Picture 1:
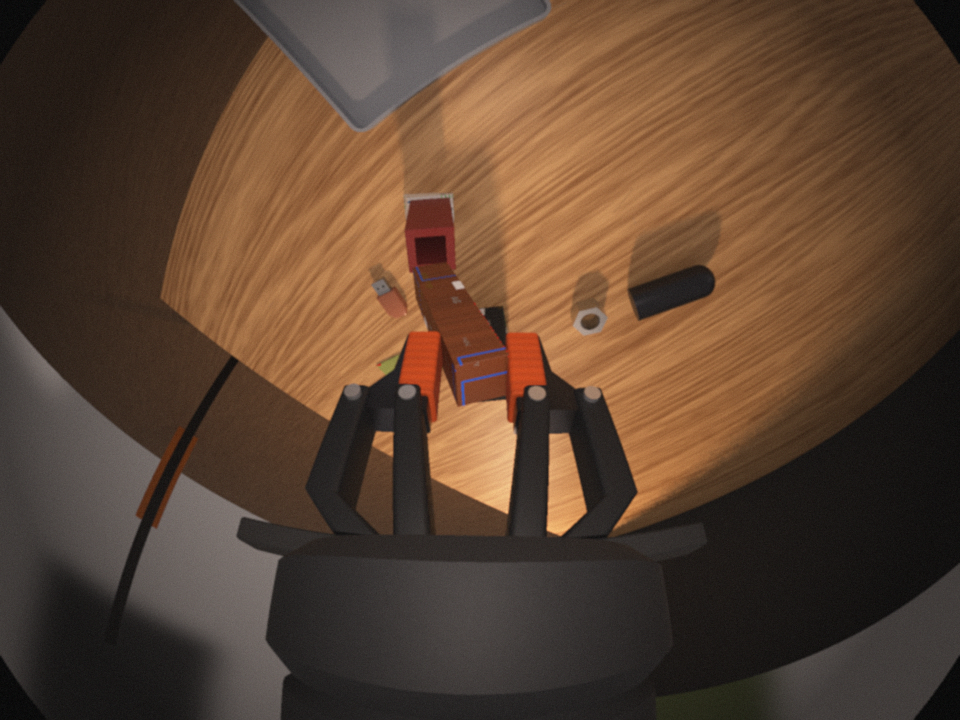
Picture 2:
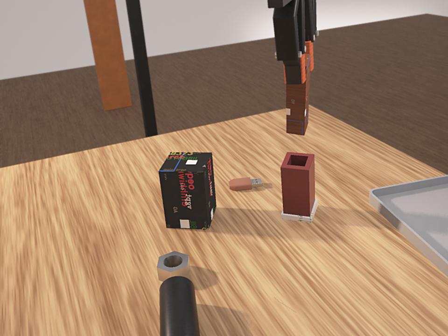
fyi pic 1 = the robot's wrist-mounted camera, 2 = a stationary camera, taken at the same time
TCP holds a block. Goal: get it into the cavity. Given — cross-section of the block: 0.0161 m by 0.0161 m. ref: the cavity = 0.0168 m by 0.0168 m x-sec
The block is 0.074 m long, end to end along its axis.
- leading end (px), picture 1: x=431, y=280
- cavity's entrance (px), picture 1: x=430, y=250
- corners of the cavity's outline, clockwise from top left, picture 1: x=414, y=237, x=445, y=235, x=447, y=262, x=417, y=265
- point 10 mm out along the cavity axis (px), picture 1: x=431, y=258
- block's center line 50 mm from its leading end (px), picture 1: x=460, y=338
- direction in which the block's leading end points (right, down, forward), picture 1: [-0.32, -0.58, 0.75]
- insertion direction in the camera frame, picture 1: [-0.12, -0.68, 0.72]
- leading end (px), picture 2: x=297, y=128
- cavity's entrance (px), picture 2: x=297, y=160
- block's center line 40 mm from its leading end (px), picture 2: x=297, y=93
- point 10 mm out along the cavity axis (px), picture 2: x=297, y=151
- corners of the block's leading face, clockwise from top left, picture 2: x=290, y=121, x=308, y=123, x=304, y=135, x=286, y=133
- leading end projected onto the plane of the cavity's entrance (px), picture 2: x=298, y=160
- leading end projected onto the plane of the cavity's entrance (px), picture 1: x=430, y=249

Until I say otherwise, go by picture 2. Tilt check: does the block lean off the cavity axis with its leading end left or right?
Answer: left

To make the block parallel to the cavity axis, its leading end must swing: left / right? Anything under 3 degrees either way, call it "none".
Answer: none

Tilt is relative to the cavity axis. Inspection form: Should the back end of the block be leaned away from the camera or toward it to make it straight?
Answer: The back end should be leaned 13° away from the camera.

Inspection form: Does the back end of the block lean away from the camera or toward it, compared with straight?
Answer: The back end leans 13° toward the camera.

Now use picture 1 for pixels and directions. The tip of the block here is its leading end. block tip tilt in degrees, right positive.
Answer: -11

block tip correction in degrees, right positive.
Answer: 11
